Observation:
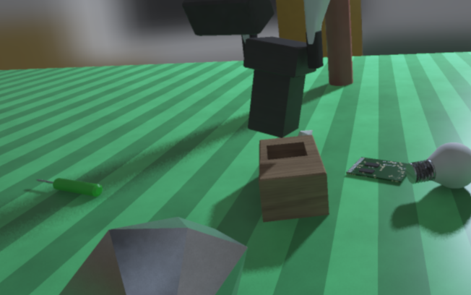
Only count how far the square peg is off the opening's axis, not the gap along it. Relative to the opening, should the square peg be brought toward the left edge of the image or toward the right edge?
It should be brought toward the right edge.
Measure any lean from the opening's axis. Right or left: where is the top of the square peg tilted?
right
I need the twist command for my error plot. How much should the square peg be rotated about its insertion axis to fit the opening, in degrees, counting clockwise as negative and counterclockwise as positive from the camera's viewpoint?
28°
